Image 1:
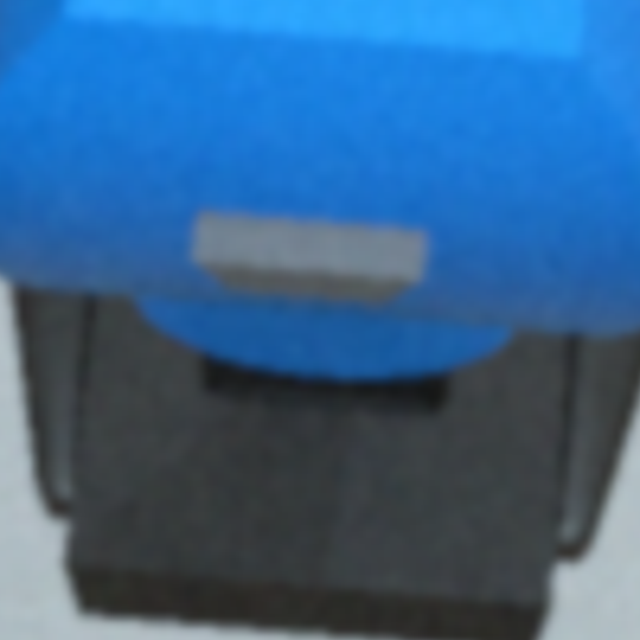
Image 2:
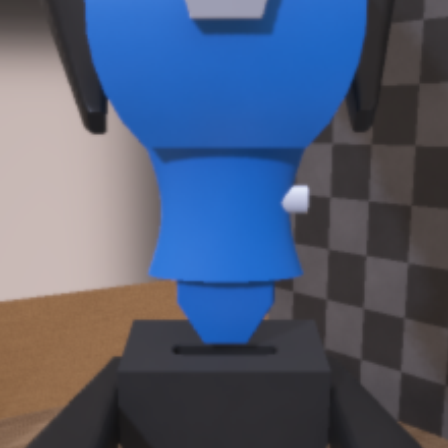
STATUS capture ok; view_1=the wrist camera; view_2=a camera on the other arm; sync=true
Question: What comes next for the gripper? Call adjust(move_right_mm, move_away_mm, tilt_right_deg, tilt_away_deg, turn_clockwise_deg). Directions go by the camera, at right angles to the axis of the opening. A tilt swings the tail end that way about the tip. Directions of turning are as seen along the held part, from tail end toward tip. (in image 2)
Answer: adjust(-0.1, 0.4, 0, 0, 0)
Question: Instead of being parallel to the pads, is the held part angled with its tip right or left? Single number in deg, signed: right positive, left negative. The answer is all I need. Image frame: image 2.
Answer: 0.0
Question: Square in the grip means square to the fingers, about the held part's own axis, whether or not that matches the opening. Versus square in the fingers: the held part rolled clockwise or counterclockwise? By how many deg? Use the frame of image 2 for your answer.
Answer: clockwise, 4.2°
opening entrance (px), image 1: [324, 373]
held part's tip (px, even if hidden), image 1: [323, 361]
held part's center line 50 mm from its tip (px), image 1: [331, 63]
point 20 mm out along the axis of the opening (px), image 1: [327, 275]
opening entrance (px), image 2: [225, 348]
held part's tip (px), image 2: [225, 341]
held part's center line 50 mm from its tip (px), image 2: [225, 26]
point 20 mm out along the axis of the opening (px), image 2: [225, 234]
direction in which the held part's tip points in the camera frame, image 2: [0.00, 0.93, 0.36]
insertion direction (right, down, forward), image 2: [0.00, 0.93, 0.36]
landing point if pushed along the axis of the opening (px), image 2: [225, 349]
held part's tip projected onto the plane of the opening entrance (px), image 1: [323, 368]
